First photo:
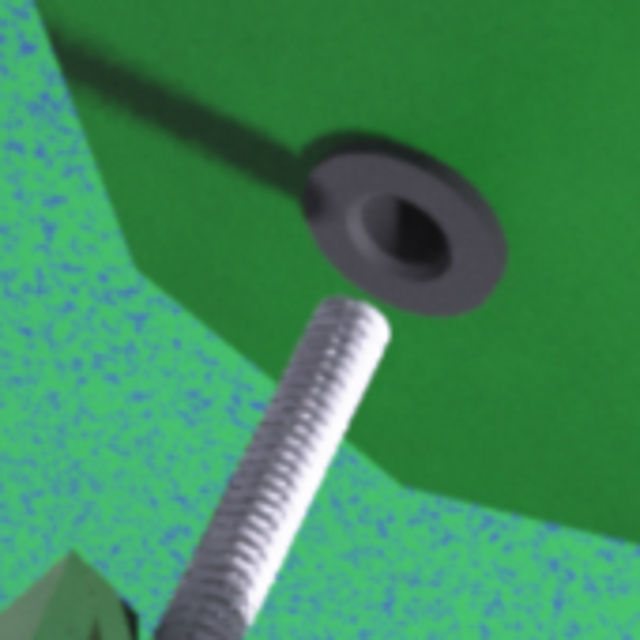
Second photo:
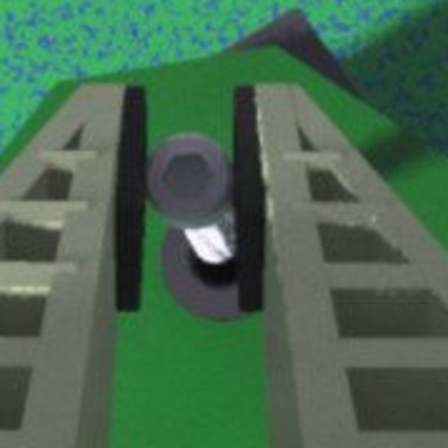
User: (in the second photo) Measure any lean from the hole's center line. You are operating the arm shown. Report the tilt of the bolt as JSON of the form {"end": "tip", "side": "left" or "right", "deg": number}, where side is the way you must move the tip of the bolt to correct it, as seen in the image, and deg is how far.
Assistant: {"end": "tip", "side": "left", "deg": 3}
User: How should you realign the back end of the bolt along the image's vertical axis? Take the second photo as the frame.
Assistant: Tilt it up
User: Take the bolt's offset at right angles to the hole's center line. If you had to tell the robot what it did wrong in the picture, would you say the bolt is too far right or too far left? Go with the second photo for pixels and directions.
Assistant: I'd say it's too far left.
